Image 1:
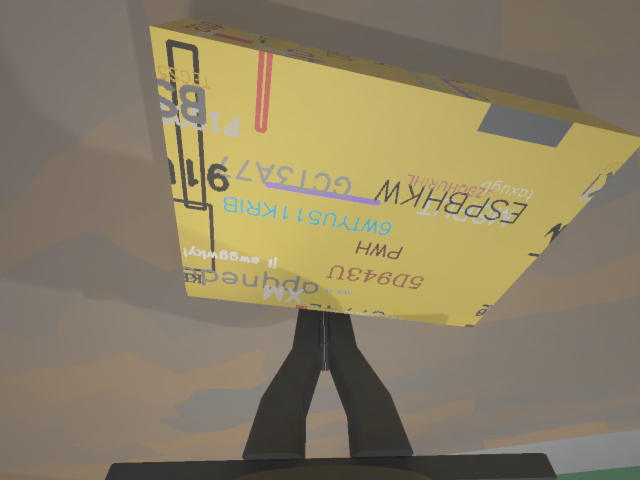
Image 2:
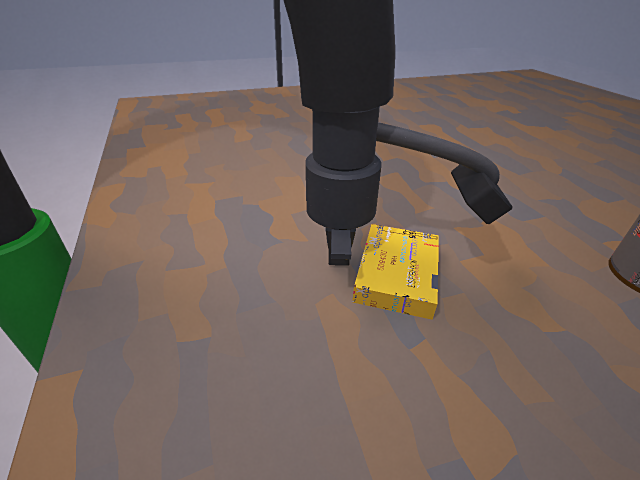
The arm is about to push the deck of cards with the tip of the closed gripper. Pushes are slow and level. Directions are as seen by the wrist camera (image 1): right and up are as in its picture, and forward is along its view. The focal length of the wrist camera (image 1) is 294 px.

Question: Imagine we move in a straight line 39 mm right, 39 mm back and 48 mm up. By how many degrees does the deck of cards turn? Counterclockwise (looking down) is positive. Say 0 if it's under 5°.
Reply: 42
